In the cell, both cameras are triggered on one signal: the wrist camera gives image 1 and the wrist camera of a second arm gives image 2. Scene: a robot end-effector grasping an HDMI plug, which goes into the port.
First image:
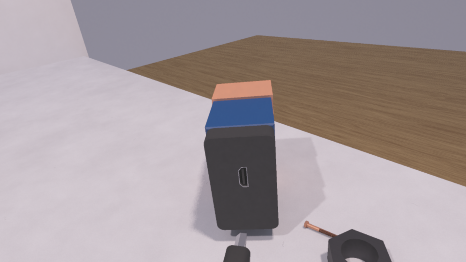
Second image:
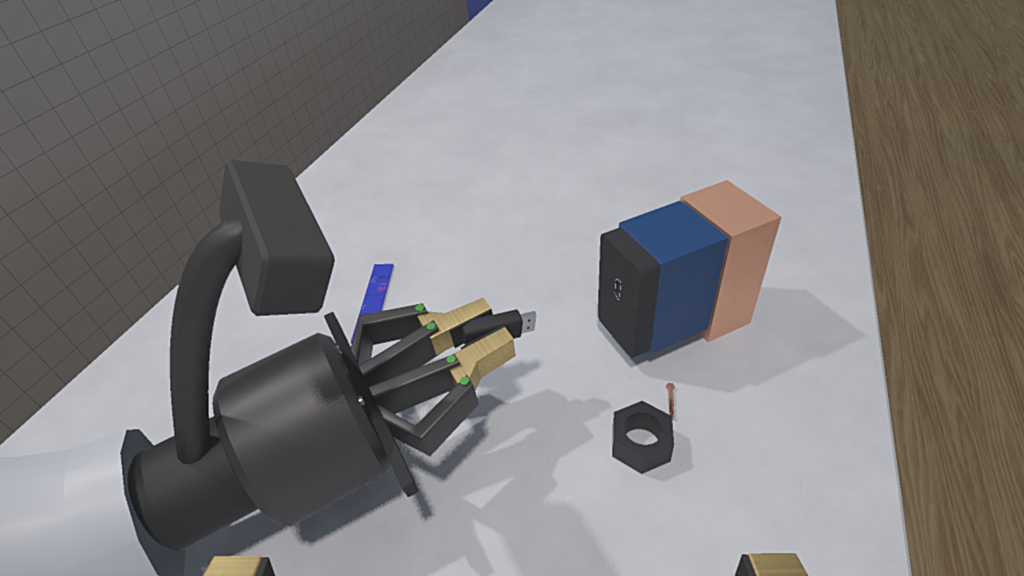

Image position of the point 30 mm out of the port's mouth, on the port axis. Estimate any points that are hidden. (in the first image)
[241, 211]
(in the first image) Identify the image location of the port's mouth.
[243, 177]
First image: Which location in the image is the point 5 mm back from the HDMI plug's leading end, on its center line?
[239, 253]
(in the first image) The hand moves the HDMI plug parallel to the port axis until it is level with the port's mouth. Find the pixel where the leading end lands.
[244, 172]
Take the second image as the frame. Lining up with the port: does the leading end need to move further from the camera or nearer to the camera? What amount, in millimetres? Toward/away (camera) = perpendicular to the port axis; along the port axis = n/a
4 mm further
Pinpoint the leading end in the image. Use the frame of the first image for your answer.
[241, 244]
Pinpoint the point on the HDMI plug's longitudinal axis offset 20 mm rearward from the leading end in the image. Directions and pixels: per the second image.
[500, 327]
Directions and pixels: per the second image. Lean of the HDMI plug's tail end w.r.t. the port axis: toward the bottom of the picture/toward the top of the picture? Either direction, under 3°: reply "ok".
up
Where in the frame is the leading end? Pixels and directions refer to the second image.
[534, 319]
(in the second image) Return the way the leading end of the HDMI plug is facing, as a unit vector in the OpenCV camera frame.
[0.94, -0.21, 0.27]
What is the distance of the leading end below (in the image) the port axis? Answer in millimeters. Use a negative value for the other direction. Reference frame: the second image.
-1
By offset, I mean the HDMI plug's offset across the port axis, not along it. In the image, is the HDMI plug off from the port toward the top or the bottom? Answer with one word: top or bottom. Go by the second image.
top
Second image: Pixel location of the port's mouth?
[617, 288]
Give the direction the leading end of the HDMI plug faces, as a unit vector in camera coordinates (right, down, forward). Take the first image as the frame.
[0.17, -0.37, 0.91]
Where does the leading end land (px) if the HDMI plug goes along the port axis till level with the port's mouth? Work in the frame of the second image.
[619, 285]
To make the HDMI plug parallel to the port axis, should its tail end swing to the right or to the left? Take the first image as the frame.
right
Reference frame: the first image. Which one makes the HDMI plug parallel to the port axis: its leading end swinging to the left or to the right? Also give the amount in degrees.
6° left
